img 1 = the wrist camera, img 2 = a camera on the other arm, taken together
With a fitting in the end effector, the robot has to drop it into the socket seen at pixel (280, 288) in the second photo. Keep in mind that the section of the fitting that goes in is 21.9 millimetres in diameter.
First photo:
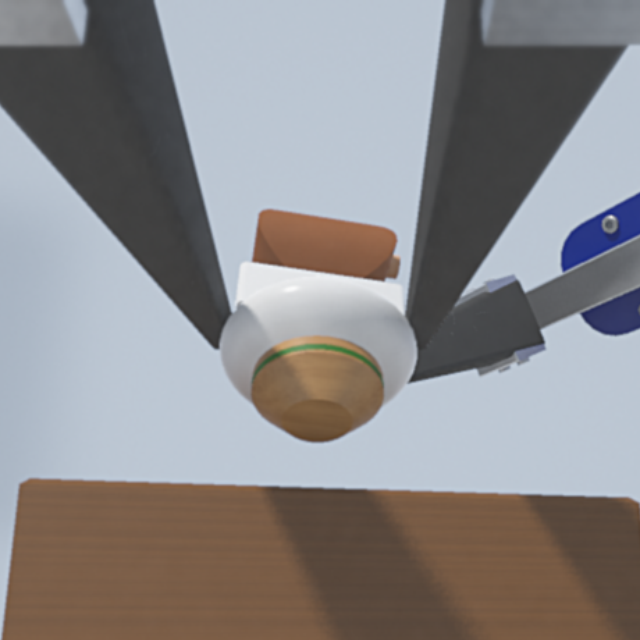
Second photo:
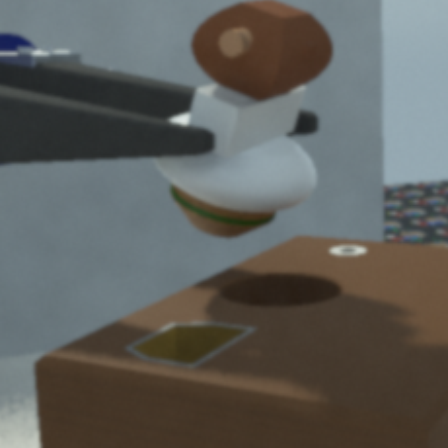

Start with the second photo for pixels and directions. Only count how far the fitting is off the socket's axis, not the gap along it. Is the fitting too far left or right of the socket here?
left

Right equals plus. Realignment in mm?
12.4 mm

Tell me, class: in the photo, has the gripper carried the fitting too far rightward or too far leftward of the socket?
It has carried it too far leftward.

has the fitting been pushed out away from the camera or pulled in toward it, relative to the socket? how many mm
pushed out away from the camera, 10.1 mm

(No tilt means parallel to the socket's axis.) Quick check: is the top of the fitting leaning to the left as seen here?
No.

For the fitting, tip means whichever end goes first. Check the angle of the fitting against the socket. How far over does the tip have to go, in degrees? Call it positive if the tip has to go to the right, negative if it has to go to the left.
+17°

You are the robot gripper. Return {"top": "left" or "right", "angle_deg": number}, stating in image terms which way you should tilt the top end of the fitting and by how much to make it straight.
{"top": "left", "angle_deg": 17}

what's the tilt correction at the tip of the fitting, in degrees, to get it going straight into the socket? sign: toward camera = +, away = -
+13°
